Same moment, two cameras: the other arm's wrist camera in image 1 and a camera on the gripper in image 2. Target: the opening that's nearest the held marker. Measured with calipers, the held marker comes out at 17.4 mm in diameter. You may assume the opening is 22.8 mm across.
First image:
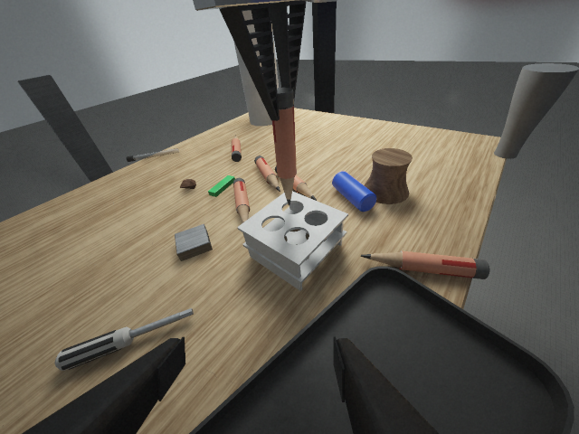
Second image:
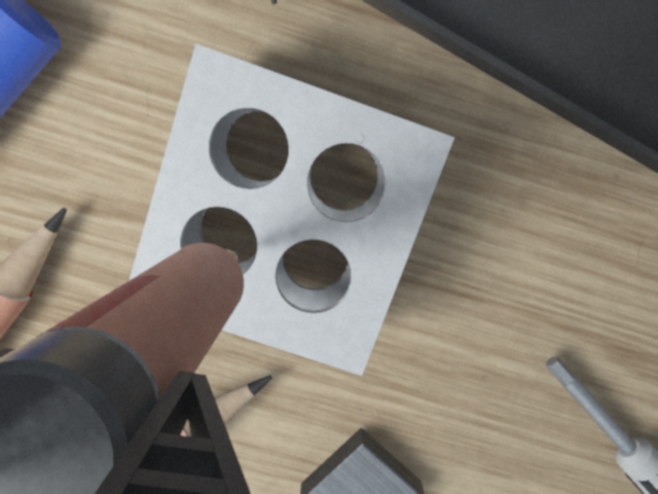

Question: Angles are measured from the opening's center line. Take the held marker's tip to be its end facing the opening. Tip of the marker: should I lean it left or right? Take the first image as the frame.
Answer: Right.

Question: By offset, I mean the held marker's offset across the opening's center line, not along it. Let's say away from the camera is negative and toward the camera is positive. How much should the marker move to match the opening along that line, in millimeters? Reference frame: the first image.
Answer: -4.5 mm

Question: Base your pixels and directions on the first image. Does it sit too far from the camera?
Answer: No.

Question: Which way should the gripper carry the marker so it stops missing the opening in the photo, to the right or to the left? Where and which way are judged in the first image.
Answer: It should carry it to the right.
